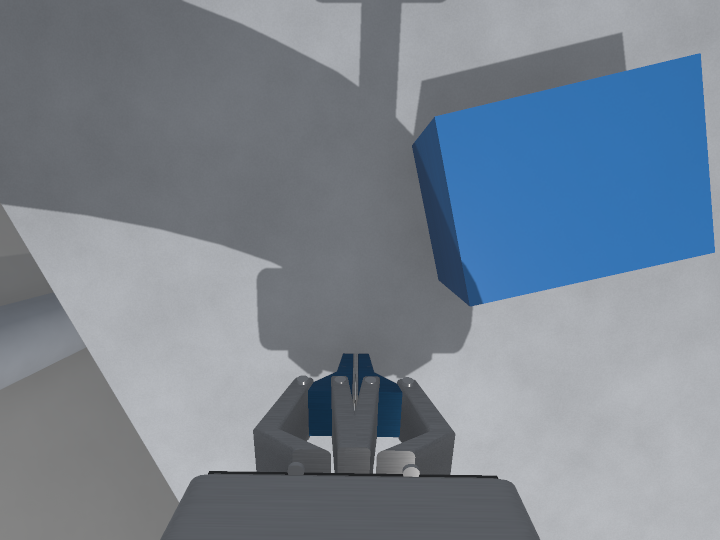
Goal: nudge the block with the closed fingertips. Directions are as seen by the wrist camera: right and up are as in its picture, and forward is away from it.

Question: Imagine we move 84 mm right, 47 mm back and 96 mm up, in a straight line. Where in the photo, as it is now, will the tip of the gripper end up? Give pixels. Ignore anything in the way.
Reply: (594, 136)

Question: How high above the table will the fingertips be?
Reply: 40 mm

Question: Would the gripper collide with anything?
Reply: Yes
